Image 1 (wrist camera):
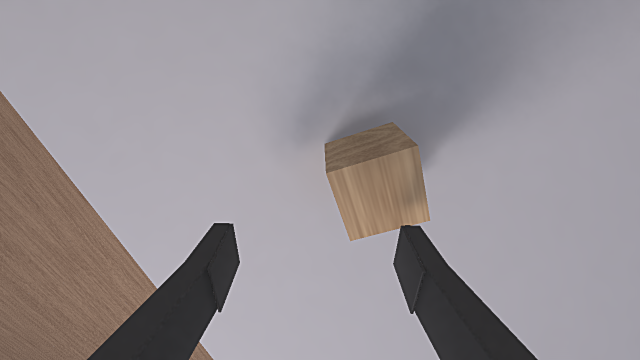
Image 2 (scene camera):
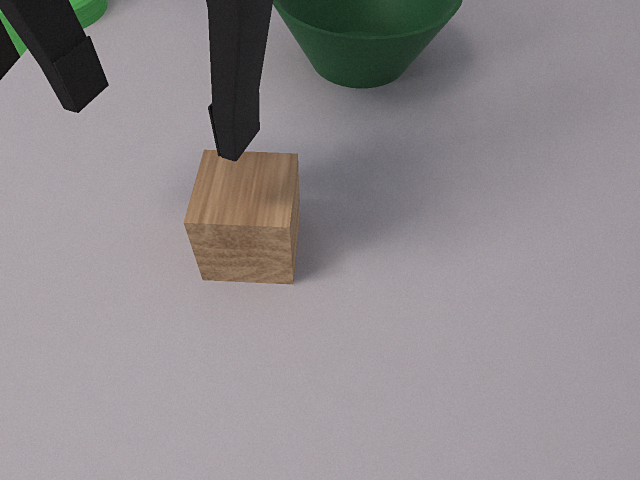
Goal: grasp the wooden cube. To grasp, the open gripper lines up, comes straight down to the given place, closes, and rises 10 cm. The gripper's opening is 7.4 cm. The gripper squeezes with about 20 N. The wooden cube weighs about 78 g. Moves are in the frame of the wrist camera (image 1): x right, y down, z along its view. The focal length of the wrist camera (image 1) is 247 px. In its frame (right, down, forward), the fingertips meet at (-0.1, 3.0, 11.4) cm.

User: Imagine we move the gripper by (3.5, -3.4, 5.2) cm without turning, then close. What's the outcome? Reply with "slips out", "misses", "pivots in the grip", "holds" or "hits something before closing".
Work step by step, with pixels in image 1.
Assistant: Open fingertips: (315, 172) and (424, 174)
Their height above the table: 2.4 cm
Way in: clear.
The fingers overlap it by 2.7 cm from their tips.
Width at the pads: 6.1 cm
Once gripped, the pads press on it about 10° from head-on.
Weight: about 78 g
Center of mass: (372, 178), 0.3 cm horizontally from the middle of where it's gripped
The pads can hold that.
Answer: holds

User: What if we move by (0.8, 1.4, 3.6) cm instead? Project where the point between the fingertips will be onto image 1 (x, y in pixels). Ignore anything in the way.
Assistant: (331, 251)

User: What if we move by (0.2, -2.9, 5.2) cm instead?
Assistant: (320, 181)
